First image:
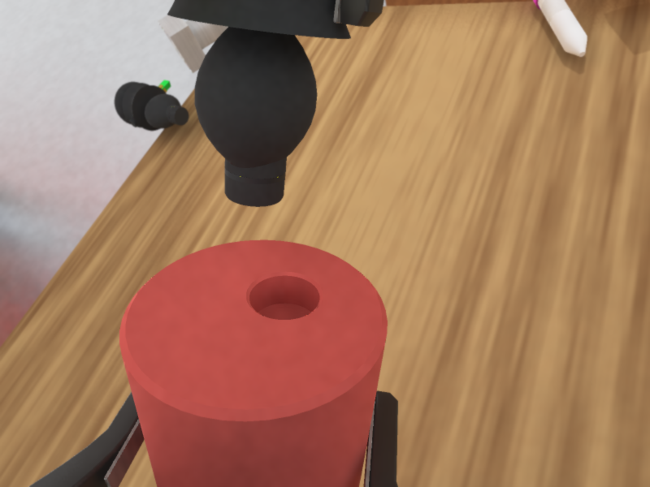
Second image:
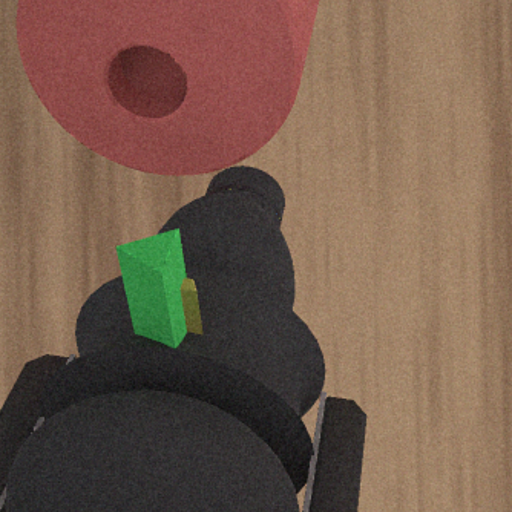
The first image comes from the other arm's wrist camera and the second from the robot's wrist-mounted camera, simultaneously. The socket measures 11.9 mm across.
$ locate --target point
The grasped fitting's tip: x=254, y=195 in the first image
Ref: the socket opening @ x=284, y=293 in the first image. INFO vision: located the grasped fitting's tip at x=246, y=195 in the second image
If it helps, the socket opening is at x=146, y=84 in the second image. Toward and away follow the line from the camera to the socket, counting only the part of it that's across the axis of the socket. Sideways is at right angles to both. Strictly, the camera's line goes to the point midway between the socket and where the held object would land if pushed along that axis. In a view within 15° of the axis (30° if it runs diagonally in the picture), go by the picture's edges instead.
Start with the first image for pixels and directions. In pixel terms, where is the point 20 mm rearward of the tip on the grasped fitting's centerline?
x=259, y=88
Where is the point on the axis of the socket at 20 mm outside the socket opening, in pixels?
x=285, y=185
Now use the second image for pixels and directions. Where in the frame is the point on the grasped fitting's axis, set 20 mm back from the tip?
x=217, y=297
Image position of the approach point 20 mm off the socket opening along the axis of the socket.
x=104, y=156
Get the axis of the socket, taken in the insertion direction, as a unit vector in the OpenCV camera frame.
[0.11, -0.51, 0.85]
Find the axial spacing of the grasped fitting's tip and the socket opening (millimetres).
9.0
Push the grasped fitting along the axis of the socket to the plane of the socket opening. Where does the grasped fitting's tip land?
x=256, y=162
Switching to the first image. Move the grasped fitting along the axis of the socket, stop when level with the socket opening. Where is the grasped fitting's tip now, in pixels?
x=255, y=234
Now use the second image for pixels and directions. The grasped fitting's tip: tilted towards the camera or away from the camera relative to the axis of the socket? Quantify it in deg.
5° towards
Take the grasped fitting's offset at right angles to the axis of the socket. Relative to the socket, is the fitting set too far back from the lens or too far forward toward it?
Too far back from the lens, 5.2 mm.
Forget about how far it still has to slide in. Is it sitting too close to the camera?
No
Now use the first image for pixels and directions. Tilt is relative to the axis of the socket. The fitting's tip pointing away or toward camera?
toward
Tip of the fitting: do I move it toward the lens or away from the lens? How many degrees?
Away from the lens, 3°
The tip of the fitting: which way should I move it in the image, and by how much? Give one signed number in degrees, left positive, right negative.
-4°
